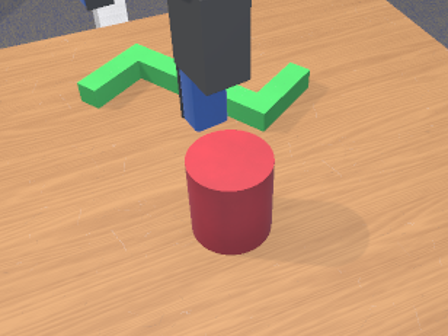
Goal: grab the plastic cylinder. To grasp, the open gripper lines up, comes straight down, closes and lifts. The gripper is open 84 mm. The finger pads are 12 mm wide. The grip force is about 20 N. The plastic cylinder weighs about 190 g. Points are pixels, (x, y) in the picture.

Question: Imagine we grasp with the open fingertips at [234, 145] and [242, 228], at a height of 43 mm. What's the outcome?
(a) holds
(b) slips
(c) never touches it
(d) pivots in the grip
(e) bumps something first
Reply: a
